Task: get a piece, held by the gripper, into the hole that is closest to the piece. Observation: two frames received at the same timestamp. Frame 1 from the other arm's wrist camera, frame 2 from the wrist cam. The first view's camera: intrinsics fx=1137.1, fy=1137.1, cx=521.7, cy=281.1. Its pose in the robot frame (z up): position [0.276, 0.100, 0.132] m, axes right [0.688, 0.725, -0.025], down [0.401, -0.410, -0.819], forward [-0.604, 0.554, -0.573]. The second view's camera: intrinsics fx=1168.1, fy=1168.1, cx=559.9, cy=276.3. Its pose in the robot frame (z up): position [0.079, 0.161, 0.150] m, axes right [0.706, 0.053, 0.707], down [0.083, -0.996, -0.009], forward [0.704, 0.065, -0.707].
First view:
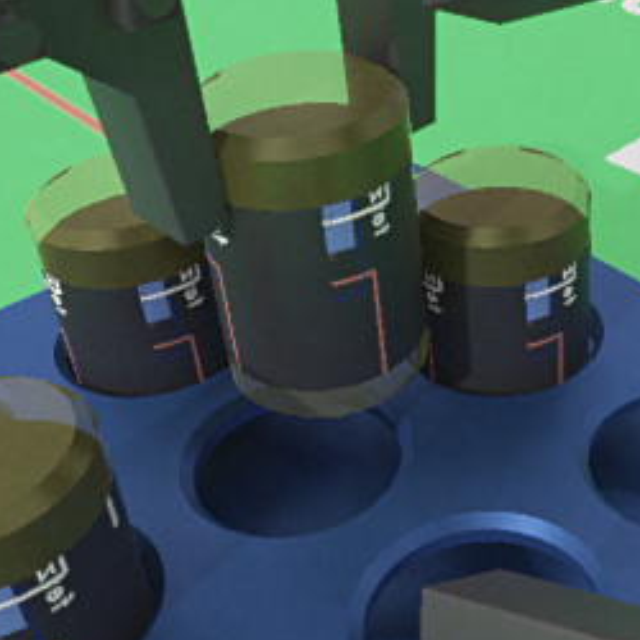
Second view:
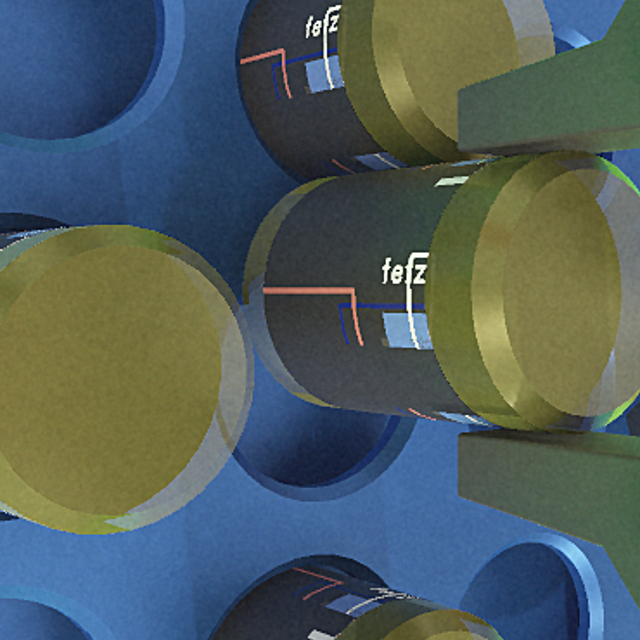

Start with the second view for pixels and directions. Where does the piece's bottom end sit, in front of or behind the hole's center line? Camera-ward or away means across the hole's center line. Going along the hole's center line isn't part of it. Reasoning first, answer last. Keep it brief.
The second view: leading end at (335, 291), hole at (327, 375)
The first view: leading end at (331, 361), hole at (297, 450)
Let g be the gap along the axis, d the offset away from the second view's camera, and s the offset downward in the second view
s ≈ -10.6 mm
In the second view it looks -0.1 mm out along the axis: 0.56 g + 0.83 d + 0.05 s = -0.1
In the first view it looks 11.7 mm out along the axis: 0.74 g - 0.59 d - 0.31 s = 11.7
Solving: g = 7.7 mm, d = -4.7 mm
Answer: in front

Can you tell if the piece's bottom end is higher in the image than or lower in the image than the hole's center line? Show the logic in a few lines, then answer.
Leading end at (335, 291), hole at (327, 375)
Gap along the axis ≈ 7.6 mm
Pushed straight in, it lands at (301, 291)
Its miss has a component of 82.0 px toward the top of the picture
Scale that way ≈ 7.71 px/mm
Offset = 82.0 / 7.71 = 10.6 mm
Answer: higher
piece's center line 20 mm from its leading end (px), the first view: (315, 247)
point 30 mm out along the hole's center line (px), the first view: (264, 278)
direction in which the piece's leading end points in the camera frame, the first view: [0.01, 0.81, 0.58]
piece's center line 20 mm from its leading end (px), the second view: (439, 292)
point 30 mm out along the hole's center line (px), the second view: (477, 388)
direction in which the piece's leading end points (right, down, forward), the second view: [-0.72, 0.01, 0.70]
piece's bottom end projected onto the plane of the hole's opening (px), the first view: (338, 400)

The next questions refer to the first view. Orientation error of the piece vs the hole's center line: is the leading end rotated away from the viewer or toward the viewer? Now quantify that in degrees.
1° away

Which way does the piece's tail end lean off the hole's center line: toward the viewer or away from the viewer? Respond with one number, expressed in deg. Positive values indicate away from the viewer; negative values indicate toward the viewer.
-1
